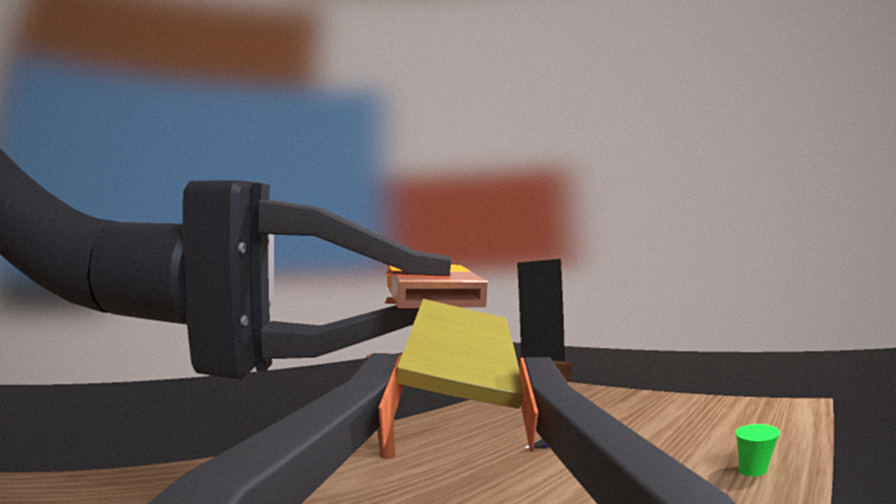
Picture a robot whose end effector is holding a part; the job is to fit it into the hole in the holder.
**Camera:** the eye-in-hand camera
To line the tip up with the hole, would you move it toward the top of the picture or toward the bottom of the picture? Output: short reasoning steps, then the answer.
Tip at (463, 314), hole at (443, 294)
Gap along the axis ≈ 24.2 mm
Pushed straight in, it lands at (448, 299)
Its miss has a component of 5.7 px toward the bottom of the picture
Scale that way ≈ 2.2 px/mm
Offset = 5.7 / 2.2 = 2.6 mm
Answer: Up
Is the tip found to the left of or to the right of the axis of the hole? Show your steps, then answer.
Tip at (463, 314), hole at (443, 294)
Gap along the axis ≈ 24.2 mm
Pushed straight in, it lands at (448, 299)
Its miss has a component of 5.1 px to the right
Scale that way ≈ 2.2 px/mm
Offset = 5.1 / 2.2 = 2.3 mm
Answer: Right
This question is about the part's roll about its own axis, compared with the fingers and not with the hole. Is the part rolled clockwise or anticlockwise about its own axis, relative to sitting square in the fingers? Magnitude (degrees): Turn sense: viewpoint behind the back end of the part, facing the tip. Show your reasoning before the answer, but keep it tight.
Across its tip, its midline runs from (422, 304) to (504, 323)
Square in the fingers, that would run from (421, 312) to (506, 315)
So it's rolled about 12° clockwise
Answer: Clockwise, 12°
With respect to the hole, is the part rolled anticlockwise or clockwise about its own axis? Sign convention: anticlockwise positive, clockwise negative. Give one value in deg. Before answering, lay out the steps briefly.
Across its tip, its midline runs from (422, 304) to (504, 323)
Matched to the hole, that would run from (421, 311) to (506, 316)
So it's rolled about 9° clockwise
Answer: -9
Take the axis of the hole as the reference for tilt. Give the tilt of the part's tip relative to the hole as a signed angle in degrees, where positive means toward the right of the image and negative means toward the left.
+17°
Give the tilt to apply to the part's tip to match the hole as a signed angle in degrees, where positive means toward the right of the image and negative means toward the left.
-17°
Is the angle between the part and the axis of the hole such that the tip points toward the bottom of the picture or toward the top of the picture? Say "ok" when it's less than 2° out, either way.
Up
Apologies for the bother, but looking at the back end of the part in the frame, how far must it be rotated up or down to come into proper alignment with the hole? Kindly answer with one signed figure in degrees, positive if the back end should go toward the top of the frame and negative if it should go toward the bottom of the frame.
+3°
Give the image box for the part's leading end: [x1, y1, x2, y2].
[420, 298, 506, 328]
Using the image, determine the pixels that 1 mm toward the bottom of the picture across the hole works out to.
2.2
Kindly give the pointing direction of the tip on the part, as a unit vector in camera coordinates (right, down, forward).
[0.05, -0.18, 0.98]
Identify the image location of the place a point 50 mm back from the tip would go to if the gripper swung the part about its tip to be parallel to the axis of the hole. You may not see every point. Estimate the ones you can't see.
(511, 359)
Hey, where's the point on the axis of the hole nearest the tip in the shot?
(458, 308)
